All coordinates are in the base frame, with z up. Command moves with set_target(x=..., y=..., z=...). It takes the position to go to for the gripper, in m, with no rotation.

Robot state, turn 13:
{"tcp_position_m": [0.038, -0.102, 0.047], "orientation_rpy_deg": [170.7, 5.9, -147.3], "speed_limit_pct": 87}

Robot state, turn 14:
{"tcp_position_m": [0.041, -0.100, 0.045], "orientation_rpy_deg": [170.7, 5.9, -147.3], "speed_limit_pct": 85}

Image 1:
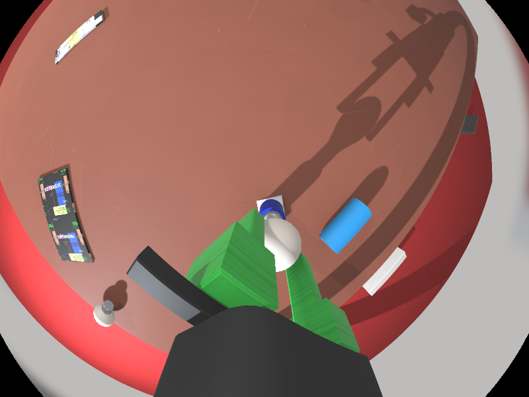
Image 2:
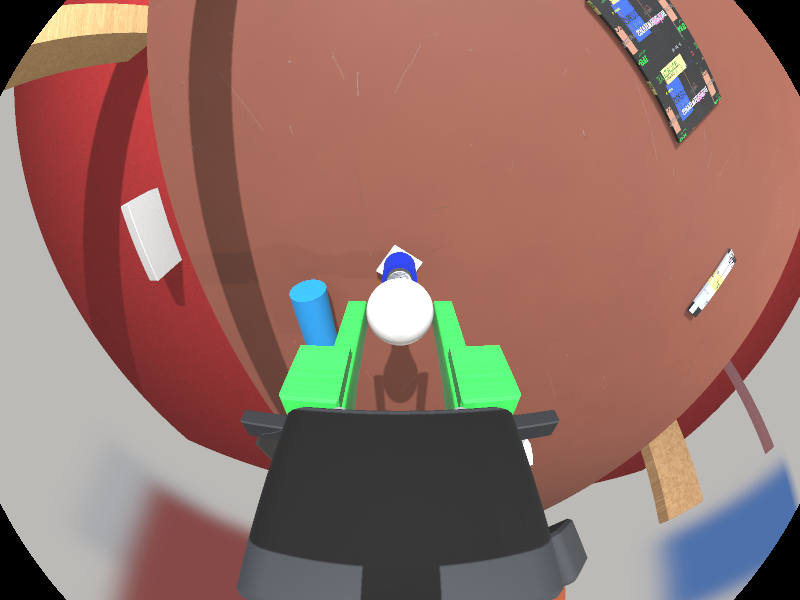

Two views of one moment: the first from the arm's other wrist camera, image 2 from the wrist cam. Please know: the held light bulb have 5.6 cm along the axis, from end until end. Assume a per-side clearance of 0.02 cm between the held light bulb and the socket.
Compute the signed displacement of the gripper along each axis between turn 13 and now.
[0.003, 0.002, -0.002]
